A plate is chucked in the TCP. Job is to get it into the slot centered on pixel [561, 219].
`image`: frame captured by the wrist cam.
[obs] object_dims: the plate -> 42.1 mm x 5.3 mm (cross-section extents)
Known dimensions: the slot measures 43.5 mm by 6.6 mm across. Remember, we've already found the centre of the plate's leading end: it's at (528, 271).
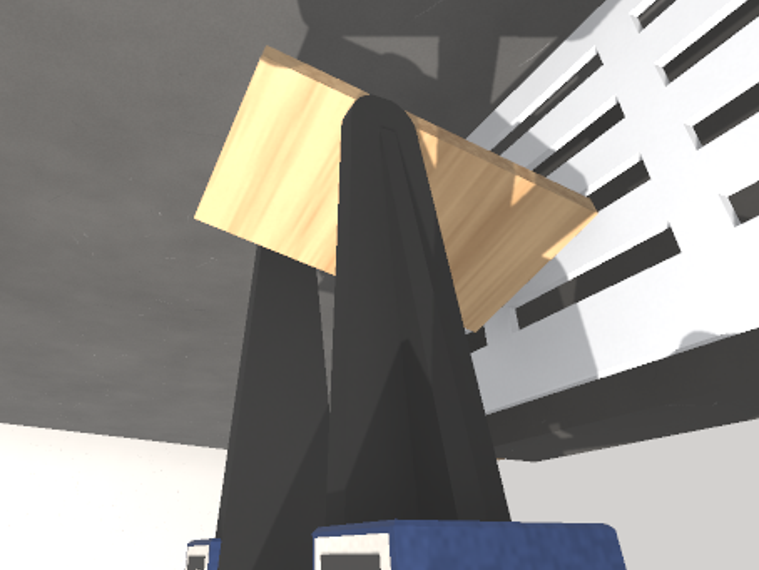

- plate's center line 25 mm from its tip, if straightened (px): (435, 249)
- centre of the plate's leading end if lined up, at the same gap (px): (552, 217)
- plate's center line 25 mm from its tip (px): (434, 229)

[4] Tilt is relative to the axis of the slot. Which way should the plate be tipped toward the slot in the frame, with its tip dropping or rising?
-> rising

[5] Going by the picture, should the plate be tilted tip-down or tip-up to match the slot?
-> tip-up

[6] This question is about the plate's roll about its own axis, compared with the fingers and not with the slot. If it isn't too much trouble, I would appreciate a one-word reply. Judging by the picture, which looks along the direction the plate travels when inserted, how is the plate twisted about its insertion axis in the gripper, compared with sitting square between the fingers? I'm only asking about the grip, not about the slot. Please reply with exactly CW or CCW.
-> CCW

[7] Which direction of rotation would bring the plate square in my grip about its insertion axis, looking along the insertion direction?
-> Clockwise
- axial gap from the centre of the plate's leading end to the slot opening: 2.5 mm
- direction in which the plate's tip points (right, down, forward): [0.91, 0.39, 0.17]
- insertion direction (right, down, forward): [0.92, 0.23, 0.30]

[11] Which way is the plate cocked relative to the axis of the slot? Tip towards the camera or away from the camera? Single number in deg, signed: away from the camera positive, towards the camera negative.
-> -8
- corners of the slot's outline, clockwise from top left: (495, 249), (639, 151), (651, 179), (500, 272)
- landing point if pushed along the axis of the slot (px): (537, 273)

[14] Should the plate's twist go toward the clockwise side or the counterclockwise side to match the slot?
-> clockwise

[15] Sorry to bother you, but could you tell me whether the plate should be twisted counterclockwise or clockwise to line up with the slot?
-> Clockwise

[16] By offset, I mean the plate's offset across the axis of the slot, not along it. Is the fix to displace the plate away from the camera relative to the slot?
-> No
